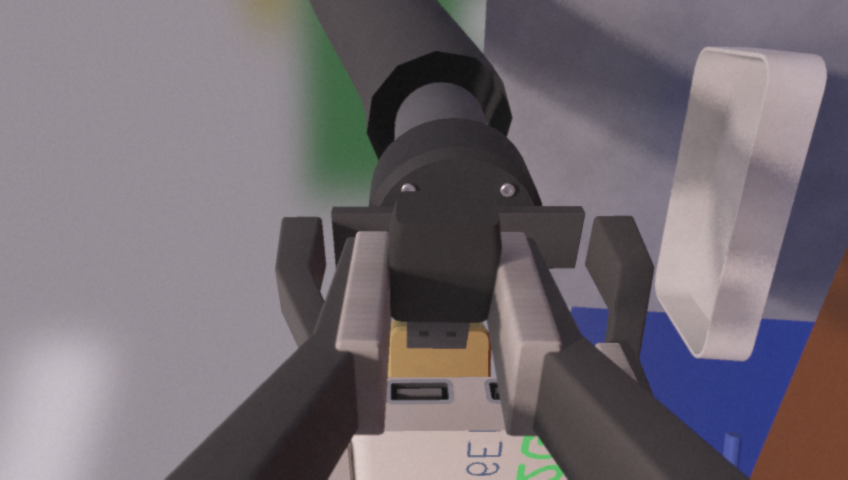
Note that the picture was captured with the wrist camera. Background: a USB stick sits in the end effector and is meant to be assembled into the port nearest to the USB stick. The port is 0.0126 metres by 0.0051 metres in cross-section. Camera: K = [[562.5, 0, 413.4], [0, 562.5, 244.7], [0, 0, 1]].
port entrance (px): (419, 391)
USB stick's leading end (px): (436, 339)
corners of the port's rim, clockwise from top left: (390, 383), (447, 382), (449, 400), (390, 400)
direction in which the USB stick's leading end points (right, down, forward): [-0.02, 0.66, 0.75]
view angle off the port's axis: 43°
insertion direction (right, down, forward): [0.00, 0.85, 0.53]
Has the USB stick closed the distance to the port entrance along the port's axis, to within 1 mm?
no
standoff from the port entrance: 14.9 mm
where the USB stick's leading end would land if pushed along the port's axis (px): (434, 392)
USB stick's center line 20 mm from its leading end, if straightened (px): (438, 257)
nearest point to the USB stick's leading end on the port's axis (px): (420, 339)
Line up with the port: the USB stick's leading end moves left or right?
left
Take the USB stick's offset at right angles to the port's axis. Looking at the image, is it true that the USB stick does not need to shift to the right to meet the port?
Yes
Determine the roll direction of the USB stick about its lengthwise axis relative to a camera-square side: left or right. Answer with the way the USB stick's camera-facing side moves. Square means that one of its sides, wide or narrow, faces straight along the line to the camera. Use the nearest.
right
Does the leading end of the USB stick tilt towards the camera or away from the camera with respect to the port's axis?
away
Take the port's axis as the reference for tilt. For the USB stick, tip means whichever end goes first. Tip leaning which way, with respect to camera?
Away from the camera.
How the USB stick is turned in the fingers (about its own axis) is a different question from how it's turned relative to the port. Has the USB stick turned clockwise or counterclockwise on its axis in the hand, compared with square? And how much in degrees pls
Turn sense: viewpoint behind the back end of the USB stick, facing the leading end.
0°
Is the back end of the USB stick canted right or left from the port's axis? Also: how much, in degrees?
1° right
